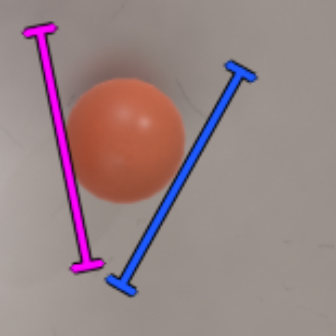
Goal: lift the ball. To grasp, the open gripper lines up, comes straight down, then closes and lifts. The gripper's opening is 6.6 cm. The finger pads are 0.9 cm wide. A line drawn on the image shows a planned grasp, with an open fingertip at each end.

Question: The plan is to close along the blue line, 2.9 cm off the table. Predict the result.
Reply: The fingers miss it, and close on air.
